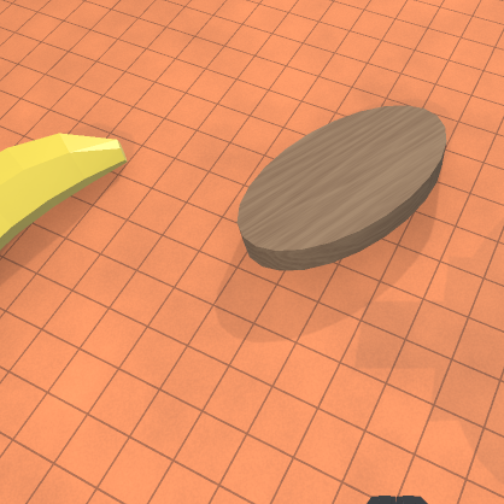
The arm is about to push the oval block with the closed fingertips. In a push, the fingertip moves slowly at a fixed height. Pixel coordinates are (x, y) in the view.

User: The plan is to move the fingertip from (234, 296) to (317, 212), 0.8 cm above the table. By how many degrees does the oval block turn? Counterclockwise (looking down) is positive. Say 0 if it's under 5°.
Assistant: 0
